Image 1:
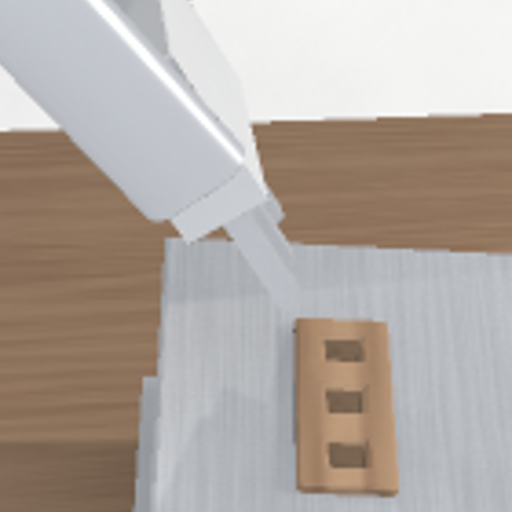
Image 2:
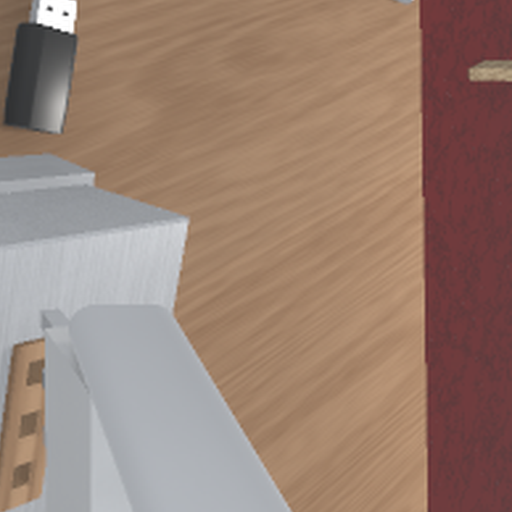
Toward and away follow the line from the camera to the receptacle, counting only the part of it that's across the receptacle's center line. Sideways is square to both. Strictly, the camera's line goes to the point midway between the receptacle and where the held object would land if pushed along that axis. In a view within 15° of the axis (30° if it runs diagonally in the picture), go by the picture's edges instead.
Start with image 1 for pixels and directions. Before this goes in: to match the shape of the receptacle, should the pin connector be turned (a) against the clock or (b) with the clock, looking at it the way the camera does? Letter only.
b
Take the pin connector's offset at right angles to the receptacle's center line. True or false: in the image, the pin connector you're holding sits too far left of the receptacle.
True
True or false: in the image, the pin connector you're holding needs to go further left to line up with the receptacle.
False
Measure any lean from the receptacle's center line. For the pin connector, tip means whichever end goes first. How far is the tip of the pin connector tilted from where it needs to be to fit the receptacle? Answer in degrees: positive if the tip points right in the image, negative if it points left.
+32°
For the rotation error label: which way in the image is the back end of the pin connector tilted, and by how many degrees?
Left, 32°
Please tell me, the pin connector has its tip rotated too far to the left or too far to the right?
Too far to the right.
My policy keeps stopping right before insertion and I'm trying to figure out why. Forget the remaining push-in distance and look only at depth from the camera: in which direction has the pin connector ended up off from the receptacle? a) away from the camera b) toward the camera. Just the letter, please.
a
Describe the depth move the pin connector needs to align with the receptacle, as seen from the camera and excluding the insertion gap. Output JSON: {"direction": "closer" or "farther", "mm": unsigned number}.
{"direction": "closer", "mm": 17.6}
